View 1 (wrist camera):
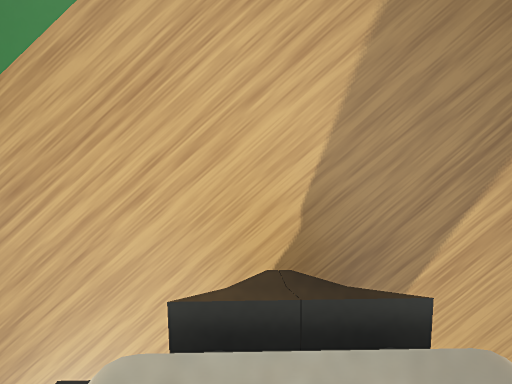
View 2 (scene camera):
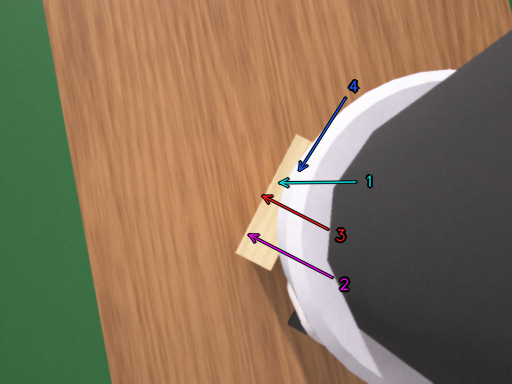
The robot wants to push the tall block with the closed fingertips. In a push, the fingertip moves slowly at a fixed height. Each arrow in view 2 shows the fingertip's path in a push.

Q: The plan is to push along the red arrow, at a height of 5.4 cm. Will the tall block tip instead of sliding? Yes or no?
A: Yes
